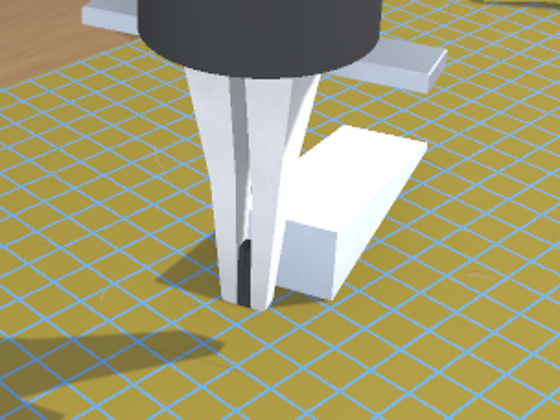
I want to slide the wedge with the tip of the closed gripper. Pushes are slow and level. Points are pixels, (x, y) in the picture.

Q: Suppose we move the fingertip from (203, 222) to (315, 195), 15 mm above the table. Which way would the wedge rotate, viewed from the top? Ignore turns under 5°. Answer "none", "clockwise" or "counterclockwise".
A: counterclockwise
